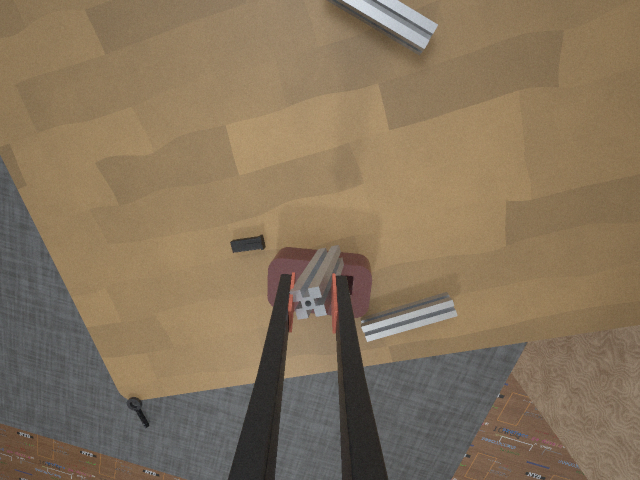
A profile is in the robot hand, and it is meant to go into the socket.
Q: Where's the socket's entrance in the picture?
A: (342,285)
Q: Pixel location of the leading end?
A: (331,256)
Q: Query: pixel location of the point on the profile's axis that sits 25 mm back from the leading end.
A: (325,268)
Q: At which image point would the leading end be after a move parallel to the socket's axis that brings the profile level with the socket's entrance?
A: (332,252)
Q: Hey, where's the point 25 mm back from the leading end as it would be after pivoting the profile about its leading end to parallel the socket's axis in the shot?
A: (329,269)
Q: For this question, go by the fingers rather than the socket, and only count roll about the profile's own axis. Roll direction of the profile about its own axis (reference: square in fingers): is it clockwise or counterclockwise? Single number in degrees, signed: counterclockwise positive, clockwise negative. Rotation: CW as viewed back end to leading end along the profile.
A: +17
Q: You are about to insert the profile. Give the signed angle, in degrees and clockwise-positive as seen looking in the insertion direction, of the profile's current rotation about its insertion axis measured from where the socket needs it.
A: -20°
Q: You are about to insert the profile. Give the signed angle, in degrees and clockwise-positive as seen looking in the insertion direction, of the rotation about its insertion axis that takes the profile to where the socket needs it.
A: +20°
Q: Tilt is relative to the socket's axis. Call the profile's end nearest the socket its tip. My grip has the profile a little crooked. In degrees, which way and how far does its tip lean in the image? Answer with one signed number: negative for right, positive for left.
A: -5°
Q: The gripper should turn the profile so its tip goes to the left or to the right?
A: So the tip goes to the left.
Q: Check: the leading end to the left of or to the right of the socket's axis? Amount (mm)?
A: 10 mm left
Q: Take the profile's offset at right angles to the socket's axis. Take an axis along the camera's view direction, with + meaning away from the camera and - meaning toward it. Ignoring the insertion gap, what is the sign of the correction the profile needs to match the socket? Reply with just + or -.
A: +
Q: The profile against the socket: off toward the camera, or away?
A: toward the camera
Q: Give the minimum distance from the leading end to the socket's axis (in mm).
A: 27
